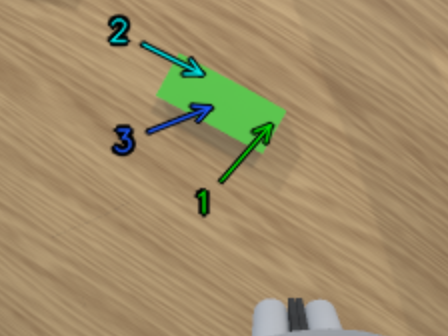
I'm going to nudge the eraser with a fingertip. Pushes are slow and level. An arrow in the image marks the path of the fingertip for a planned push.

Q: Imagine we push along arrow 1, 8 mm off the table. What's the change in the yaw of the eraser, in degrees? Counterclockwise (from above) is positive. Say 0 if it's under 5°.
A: 34
